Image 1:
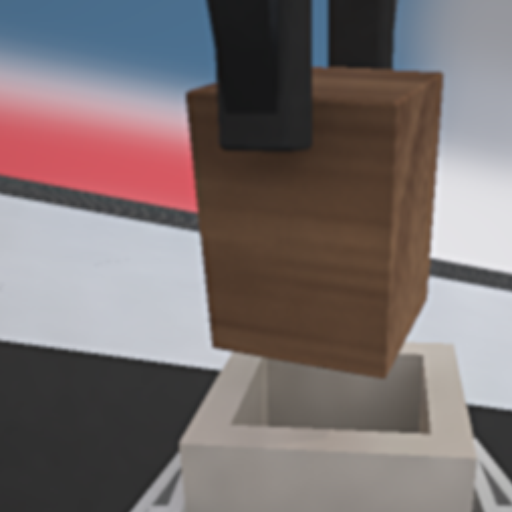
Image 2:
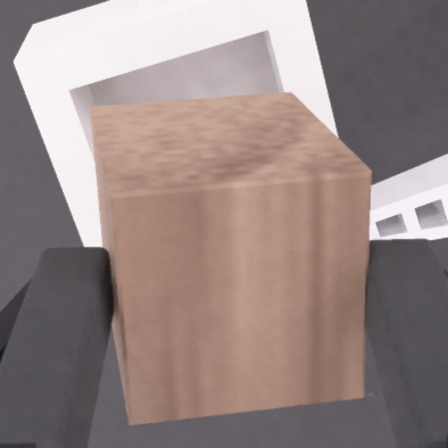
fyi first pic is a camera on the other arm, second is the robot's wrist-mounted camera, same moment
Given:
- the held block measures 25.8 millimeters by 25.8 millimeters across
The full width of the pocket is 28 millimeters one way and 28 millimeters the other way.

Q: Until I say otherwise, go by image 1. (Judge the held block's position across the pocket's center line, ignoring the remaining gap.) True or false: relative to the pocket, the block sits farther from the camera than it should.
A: True
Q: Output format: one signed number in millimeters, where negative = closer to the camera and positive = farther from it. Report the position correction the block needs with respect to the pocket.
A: -1.3
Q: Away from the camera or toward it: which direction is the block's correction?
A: Toward the camera.
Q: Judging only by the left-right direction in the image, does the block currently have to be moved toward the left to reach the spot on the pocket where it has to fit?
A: No
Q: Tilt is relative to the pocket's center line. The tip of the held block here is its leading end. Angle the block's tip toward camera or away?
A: toward
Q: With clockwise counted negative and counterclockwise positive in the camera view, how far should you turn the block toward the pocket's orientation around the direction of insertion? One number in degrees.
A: +14°
